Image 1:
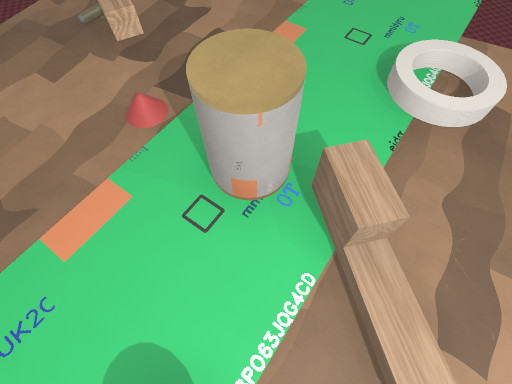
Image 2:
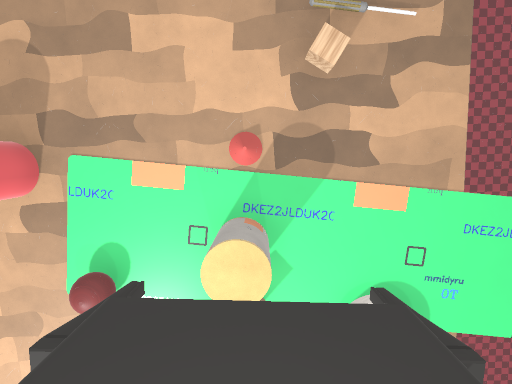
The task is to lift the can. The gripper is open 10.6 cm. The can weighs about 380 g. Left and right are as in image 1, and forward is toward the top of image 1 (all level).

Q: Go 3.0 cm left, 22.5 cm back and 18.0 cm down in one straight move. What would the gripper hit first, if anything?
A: Nothing
